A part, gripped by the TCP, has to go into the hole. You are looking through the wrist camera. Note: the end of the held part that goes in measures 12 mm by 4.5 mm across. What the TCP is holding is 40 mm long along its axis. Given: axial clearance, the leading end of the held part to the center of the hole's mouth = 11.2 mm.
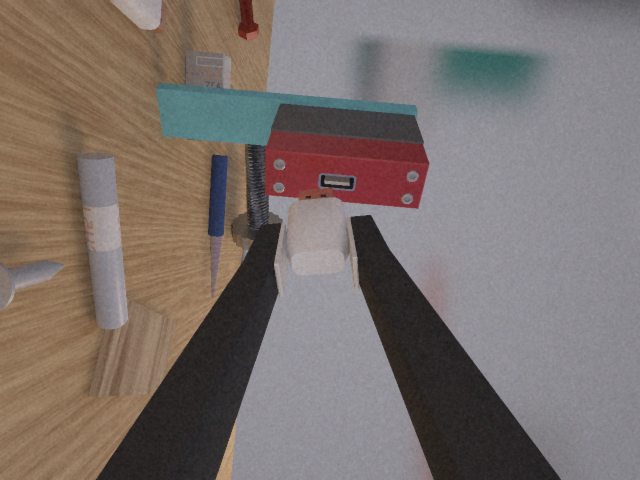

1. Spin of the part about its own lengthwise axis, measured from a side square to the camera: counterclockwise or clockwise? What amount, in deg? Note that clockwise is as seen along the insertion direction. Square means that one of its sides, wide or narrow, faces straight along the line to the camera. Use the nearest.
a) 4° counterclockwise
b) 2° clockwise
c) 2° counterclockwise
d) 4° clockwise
a

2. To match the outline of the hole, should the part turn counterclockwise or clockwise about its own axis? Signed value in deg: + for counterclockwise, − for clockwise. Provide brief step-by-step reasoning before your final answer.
Across its tip, its midline runs from (299, 195) to (333, 192)
Matched to the hole, that would run from (299, 193) to (332, 195)
So it's rolled about 10° counterclockwise
=> -10

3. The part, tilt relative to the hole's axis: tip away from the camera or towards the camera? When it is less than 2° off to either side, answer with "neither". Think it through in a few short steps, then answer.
Tip at (316, 194)
30 mm back along its center line: (317, 242)
If it were straight, that would be at (310, 246)
The difference has a component of 4.3 px towards the camera
At about 2.64 px/mm, that's 4.3 / 2.64 = 1.6 mm
Its back end leans asin(1.6 / 30) = 3° that way, so its tip points away from the camera
=> away

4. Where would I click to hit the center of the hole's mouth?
(337, 182)

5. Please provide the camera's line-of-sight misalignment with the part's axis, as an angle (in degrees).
28

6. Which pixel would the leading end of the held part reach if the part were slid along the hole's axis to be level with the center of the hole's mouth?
(317, 178)
